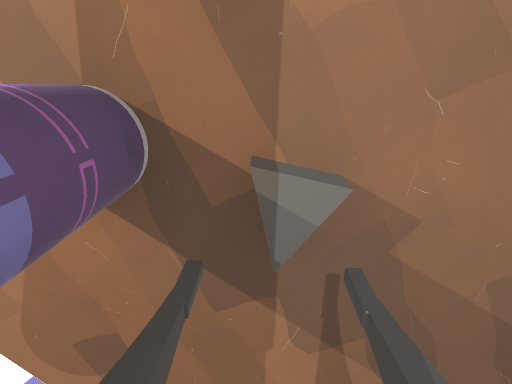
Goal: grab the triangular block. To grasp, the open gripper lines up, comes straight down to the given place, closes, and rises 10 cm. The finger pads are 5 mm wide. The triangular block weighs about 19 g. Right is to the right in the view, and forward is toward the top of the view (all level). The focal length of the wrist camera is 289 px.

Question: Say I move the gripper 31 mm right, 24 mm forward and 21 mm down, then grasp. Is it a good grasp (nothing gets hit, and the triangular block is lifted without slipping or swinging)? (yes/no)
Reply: no

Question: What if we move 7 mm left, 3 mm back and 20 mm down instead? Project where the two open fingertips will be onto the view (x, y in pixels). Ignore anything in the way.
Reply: [197, 248] and [319, 254]

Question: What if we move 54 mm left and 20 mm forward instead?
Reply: [70, 225] and [216, 232]
